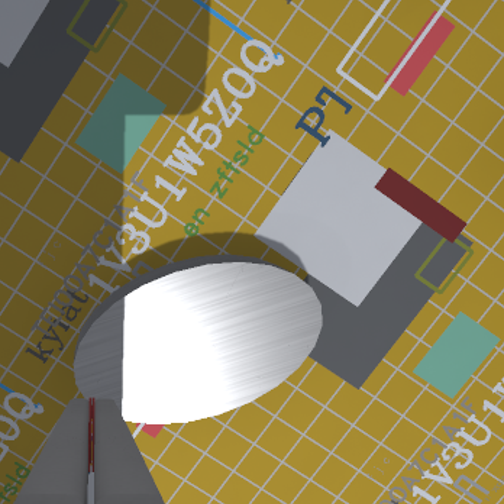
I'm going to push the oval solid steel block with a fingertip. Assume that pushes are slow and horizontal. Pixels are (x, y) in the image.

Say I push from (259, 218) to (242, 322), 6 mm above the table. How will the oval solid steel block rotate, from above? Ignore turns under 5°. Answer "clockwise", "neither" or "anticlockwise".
clockwise
